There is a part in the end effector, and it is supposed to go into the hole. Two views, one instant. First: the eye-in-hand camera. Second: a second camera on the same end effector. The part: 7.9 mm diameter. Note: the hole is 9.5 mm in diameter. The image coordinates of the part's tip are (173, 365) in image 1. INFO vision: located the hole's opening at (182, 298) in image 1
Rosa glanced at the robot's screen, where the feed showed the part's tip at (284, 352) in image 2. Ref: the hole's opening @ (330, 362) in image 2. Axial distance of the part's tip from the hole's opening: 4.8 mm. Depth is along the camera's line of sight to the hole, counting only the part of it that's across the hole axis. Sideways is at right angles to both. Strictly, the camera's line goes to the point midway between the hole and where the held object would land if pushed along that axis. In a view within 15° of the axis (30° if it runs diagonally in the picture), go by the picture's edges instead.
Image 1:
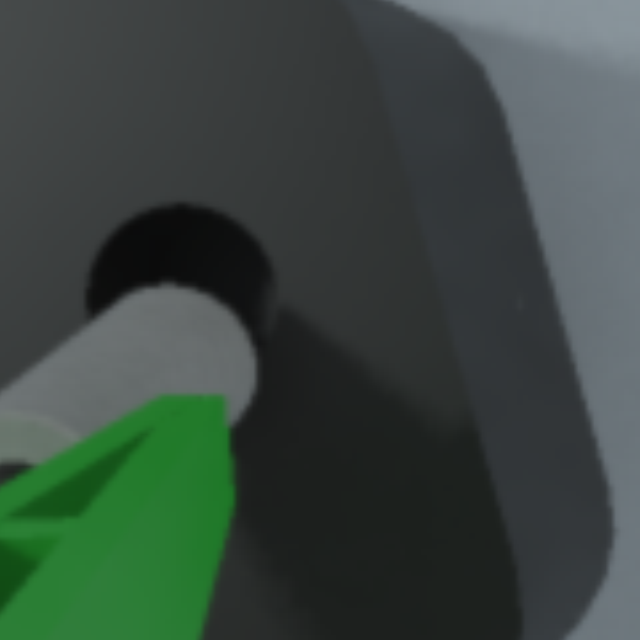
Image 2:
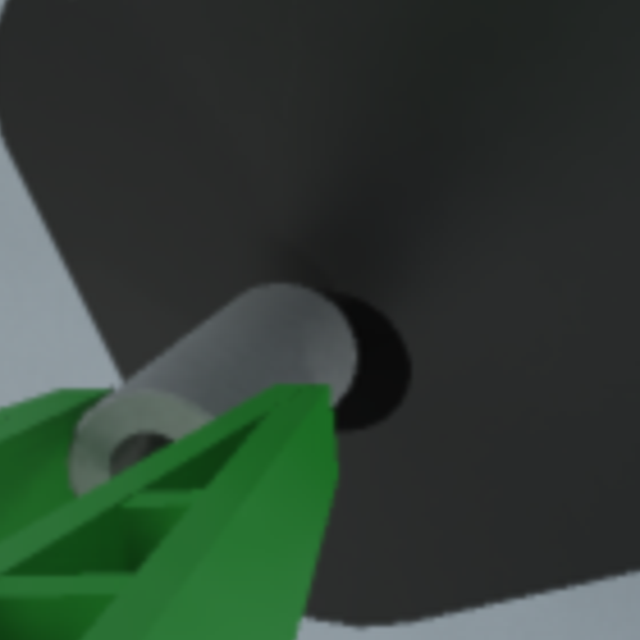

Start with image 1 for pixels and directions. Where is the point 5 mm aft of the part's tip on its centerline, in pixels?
(141, 394)
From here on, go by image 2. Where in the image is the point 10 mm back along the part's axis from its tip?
(228, 402)
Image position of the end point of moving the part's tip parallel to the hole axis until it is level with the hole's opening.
(308, 313)
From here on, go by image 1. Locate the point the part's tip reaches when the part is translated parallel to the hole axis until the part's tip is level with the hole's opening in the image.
(199, 361)
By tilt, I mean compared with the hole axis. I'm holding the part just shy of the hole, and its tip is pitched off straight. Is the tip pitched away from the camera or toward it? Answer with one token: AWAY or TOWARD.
TOWARD
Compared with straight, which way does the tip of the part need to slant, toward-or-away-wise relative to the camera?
Away from the camera
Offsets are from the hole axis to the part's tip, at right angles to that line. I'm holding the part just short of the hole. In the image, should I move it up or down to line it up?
up
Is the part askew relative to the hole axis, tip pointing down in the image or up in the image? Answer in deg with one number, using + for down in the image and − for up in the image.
-12
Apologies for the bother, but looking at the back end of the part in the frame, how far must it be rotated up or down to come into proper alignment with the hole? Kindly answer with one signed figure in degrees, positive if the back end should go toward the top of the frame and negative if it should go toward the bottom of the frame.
+12°
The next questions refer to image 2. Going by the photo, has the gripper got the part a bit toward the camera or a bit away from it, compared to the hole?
A bit toward the camera, 2 mm.
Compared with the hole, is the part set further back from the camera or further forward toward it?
Further forward
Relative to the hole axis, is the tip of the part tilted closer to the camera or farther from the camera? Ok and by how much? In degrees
11° farther
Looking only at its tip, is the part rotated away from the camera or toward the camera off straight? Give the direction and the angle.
Away from the camera, 11°
